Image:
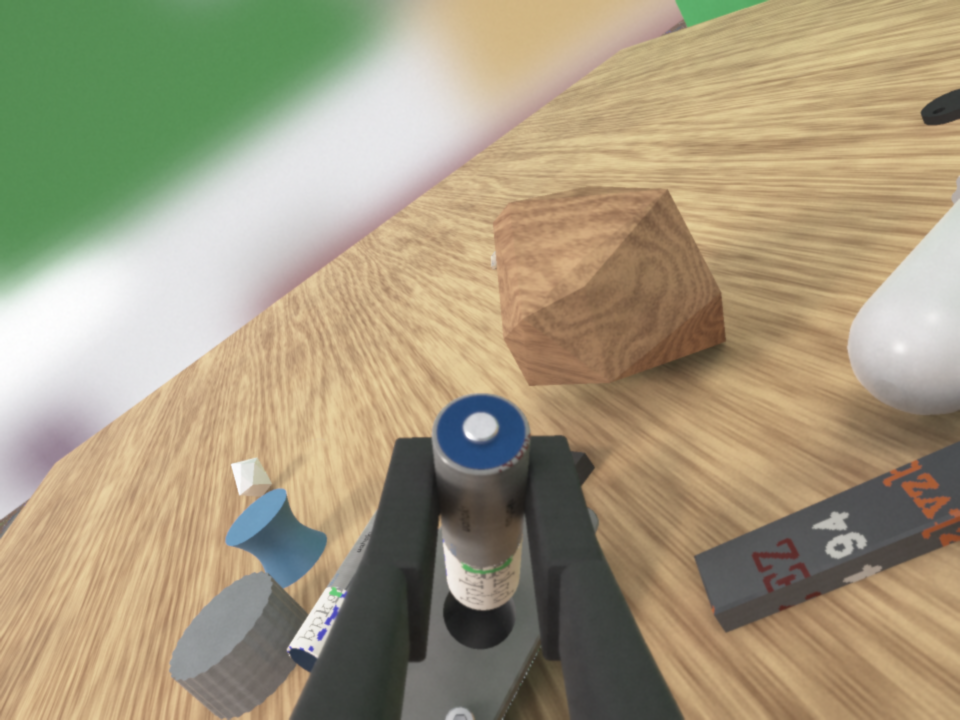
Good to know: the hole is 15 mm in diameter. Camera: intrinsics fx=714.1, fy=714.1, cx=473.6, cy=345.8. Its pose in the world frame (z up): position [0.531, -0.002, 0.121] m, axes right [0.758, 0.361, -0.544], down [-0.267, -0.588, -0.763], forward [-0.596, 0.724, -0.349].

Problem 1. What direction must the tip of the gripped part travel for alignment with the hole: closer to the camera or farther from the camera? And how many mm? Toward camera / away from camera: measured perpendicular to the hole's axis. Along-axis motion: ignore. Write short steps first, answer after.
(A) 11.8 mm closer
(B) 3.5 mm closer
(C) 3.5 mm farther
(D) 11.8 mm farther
Tip at (483, 574), hole at (479, 611)
Gap along the axis ≈ 10.3 mm
Pushed straight in, it lands at (479, 594)
Its miss has a component of 16.6 px farther from the camera
Scale that way ≈ 4.79 px/mm
Offset = 16.6 / 4.79 = 3.5 mm
Answer: B
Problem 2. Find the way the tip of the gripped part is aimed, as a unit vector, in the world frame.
[-0.61, 0.17, -0.77]
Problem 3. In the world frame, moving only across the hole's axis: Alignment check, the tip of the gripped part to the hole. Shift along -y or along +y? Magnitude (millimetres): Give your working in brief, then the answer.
Move right ≈ 0.5 mm, along [0.74, 0.21, -0.64]
Move farther from the camera ≈ -3.5 mm, along [-0.06, 0.97, 0.25]
y: 0.5 × 0.21 + -3.5 × 0.97 = -3.3 mm
Answer: -y, 3.3 mm
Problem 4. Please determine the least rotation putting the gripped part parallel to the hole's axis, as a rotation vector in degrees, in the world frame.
[-1, 4, 1]
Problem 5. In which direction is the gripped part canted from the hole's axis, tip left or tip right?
Right
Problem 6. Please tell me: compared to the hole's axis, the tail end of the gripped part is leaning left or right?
Left
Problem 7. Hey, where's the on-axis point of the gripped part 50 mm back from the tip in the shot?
(481, 430)
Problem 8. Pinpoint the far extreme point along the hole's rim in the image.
(485, 576)
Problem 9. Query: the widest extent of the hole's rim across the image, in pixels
74 px
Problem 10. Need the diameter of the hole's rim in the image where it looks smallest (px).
72 px
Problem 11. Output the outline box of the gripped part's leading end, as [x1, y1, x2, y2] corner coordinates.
[447, 540, 519, 610]
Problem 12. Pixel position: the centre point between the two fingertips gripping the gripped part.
(481, 474)
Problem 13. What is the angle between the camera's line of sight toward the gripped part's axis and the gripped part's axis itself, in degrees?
23°
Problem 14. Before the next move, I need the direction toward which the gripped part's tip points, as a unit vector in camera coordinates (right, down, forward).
[0.02, 0.66, 0.75]
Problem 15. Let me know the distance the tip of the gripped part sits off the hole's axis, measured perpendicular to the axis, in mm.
3.5 mm
